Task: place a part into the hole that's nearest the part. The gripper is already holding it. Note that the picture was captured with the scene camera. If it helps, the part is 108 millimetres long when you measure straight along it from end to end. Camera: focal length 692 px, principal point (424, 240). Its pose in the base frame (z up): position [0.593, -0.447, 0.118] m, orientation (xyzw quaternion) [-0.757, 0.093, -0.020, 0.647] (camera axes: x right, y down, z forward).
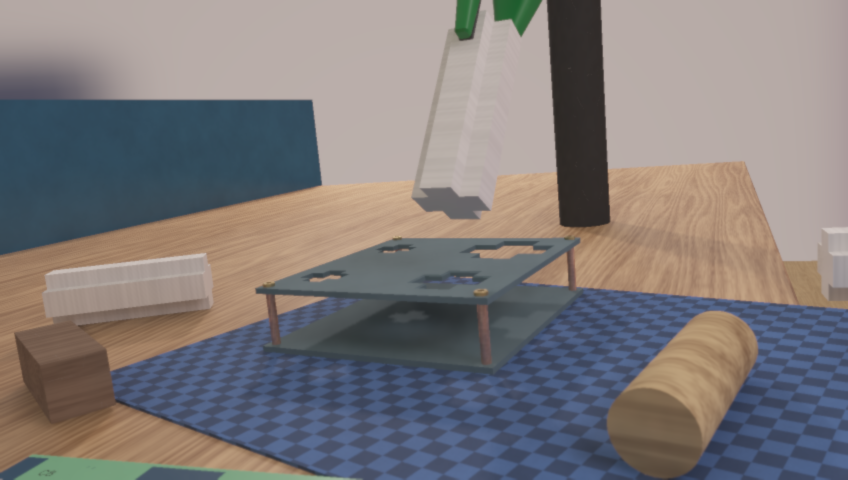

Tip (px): (450, 204)
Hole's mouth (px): (449, 279)
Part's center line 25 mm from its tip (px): (459, 162)
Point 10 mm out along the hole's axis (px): (447, 260)
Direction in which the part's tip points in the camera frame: [-0.19, 0.92, -0.34]
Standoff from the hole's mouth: 3.9 cm
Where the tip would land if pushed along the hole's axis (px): (457, 277)
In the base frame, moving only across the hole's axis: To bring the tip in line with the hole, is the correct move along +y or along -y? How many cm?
0.3 cm -y
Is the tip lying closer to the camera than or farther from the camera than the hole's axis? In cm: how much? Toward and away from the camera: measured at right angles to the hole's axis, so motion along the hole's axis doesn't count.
Can't tell exactly from this view: somewhere between 0.2 cm farther and 1.2 cm farther. A closer look or another angle would help.
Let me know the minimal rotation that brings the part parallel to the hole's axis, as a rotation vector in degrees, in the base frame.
[26, -21, 0]
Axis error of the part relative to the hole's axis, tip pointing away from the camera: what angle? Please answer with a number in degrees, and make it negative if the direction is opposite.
-30
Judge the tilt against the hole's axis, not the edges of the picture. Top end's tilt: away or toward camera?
away
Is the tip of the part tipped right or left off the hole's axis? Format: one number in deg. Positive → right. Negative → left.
-15
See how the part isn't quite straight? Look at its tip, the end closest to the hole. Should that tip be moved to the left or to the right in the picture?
Right
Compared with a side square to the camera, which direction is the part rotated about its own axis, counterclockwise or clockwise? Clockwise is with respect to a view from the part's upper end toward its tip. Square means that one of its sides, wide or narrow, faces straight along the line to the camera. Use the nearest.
Clockwise
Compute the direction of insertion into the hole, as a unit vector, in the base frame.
[0.00, 0.00, -1.00]
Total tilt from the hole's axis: 34°
